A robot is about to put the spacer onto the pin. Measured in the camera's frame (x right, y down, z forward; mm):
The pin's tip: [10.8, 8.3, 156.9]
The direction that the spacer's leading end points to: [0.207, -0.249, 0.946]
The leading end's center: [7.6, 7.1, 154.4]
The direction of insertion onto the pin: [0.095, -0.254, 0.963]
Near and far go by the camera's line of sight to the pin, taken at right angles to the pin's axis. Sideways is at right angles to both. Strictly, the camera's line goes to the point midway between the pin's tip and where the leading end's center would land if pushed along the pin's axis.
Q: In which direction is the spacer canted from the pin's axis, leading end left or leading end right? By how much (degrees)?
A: 6° right
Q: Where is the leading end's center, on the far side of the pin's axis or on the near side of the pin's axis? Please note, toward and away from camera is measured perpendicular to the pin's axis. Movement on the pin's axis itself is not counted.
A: Near side
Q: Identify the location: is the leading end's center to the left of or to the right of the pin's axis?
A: Left
